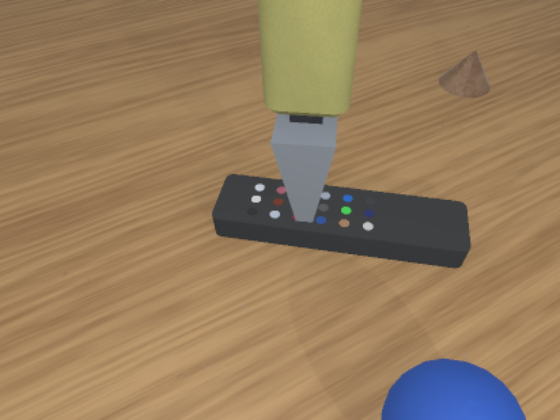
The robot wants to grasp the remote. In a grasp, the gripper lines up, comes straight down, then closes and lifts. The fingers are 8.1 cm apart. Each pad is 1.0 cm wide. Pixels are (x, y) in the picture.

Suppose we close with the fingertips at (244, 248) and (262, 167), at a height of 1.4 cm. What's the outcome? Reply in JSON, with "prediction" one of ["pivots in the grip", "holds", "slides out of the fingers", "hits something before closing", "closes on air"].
{"prediction": "holds"}
